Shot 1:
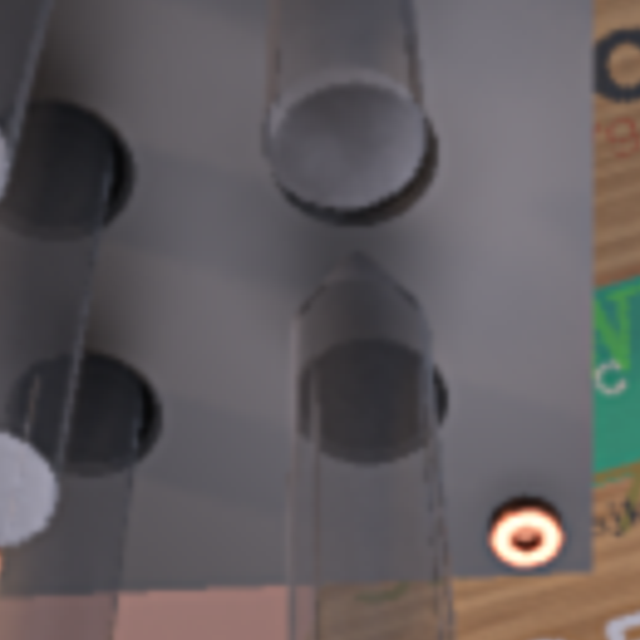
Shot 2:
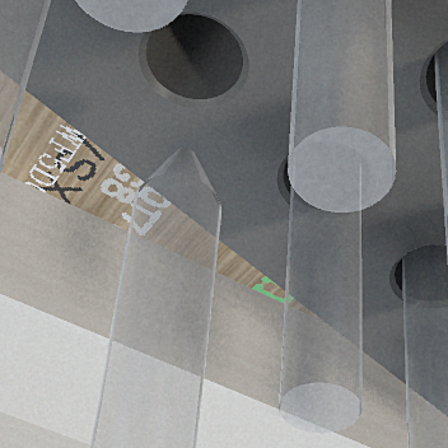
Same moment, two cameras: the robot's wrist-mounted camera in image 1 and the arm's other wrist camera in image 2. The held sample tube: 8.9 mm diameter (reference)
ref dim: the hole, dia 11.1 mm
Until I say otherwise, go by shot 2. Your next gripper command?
It's lined up and straight, so guide it straight in.
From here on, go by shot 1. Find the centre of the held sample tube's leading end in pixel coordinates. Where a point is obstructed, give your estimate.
x=357, y=265
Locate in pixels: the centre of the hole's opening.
x=354, y=155
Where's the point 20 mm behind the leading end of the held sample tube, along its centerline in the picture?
x=364, y=455
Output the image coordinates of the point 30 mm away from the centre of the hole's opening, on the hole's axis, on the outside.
x=362, y=405
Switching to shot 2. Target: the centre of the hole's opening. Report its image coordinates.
x=194, y=62
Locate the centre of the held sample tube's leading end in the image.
x=185, y=156
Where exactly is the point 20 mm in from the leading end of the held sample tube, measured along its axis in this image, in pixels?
x=165, y=295
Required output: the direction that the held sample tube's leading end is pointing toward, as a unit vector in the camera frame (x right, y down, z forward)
[0.02, -0.82, 0.57]
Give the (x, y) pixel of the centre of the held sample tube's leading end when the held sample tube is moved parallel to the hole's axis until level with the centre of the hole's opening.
x=198, y=66
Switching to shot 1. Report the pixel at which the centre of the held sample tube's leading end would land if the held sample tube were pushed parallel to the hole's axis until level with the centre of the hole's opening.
x=354, y=148
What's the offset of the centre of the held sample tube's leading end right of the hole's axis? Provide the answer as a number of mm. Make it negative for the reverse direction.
0
